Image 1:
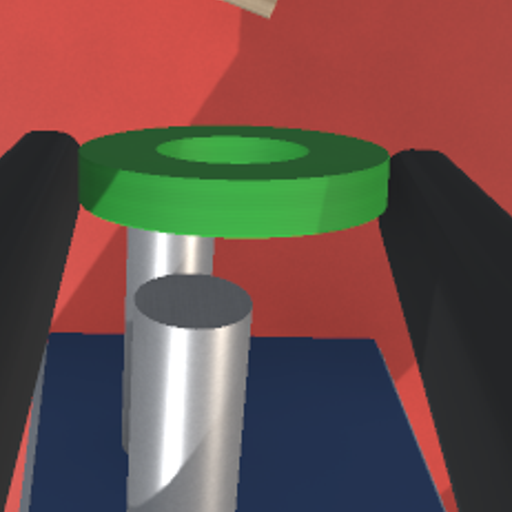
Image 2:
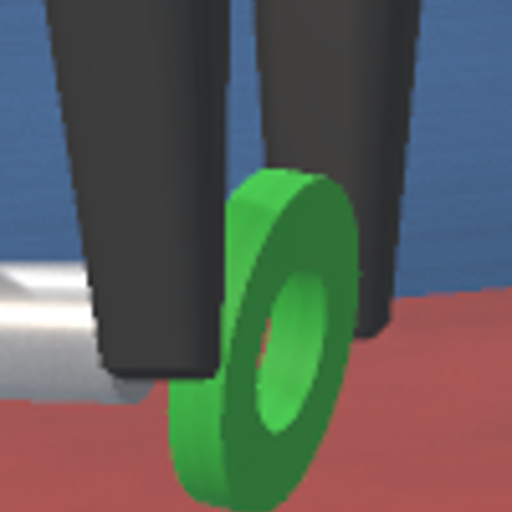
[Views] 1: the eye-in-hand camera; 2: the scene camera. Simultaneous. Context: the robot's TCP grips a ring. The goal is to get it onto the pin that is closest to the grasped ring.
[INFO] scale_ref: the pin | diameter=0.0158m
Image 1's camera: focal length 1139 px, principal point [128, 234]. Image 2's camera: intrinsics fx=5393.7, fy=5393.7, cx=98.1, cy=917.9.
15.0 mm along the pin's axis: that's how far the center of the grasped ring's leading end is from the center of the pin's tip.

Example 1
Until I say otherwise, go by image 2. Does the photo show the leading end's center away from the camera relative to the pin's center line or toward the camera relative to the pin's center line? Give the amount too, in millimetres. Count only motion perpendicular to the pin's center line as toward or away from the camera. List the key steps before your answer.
Image 2: leading end at [238, 336], pin at [134, 335]
Image 1: leading end at [231, 200], pin at [193, 300]
Let g be the gap along the axis, d the offset away from image 2's camera, and s the offset downward in image 2
s ≈ -0.2 mm
In image 2 it looks 11.7 mm out along the axis: 0.9 g + 0.43 d = 11.7
In image 1 it looks 4.1 mm across the axis (right is positive): -1.0 d + 0.1 s = 4.1
Solving: g = 15.0 mm, d = -4.1 mm
Answer: Toward, 4.1 mm

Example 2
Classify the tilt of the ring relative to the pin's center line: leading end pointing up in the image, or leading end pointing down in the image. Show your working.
Leading end at [238, 336]
10 mm back along its center line: [319, 354]
If it were straight, that would be at [319, 338]
The difference has a component of 15.7 px down in the image
At about 8.94 px/mm, that's 15.7 / 8.94 = 1.8 mm
Its tail end leans asin(1.8 / 10) = 10° that way, so its leading end points up in the image
Answer: Up

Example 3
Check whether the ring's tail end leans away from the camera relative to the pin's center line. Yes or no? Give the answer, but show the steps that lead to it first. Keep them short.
If it were straight, the ring would be seen about 65° from end-on
It's seen about 69° from end-on
Its tail end leans 69 - 65 = 4° away from the camera, so its leading end points toward the camera
Answer: Yes

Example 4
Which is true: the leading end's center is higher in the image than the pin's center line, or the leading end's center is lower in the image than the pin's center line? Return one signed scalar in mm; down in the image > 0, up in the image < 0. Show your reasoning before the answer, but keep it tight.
Leading end at [238, 336], pin at [134, 335]
Gap along the axis ≈ 15.0 mm
Pushed straight on, it lands at [119, 332]
Its miss has a component of 2.0 px up in the image
Scale that way ≈ 8.77 px/mm
Offset = 2.0 / 8.77 = 0.2 mm
Answer: -0.2
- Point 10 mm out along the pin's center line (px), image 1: [197, 232]
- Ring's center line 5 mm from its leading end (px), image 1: [231, 161]
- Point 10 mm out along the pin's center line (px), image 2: [213, 337]
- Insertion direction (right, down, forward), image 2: [-0.90, -0.07, 0.43]
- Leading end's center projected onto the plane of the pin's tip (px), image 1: [223, 304]
